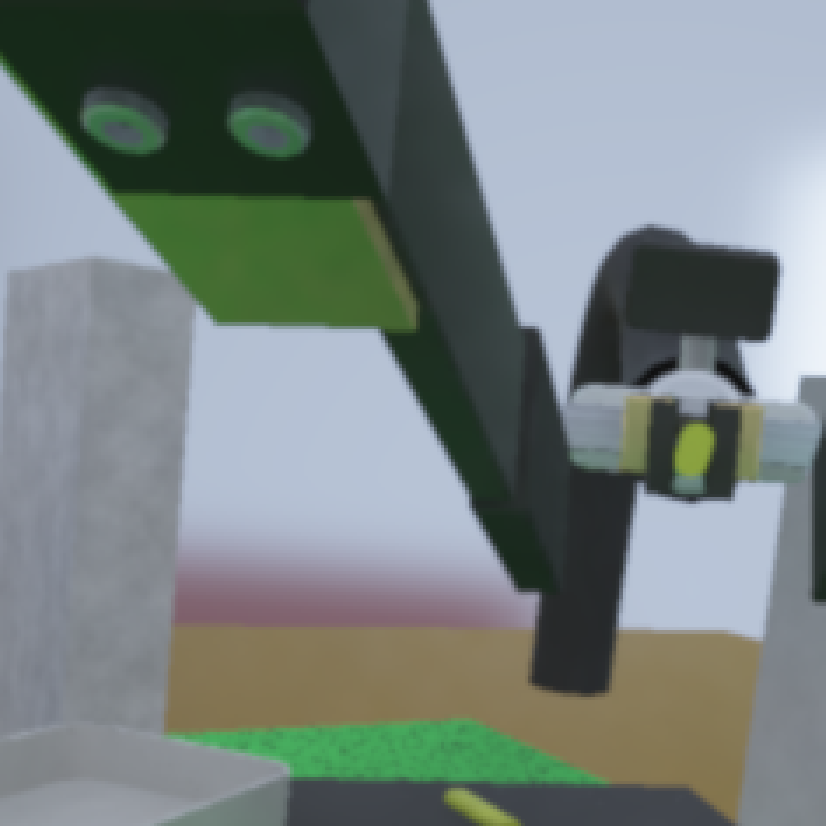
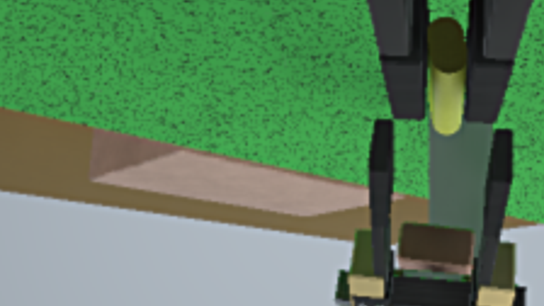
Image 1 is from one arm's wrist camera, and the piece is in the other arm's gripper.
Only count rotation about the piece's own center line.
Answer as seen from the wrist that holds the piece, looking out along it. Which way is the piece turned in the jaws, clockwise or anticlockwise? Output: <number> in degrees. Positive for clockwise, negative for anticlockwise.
-12
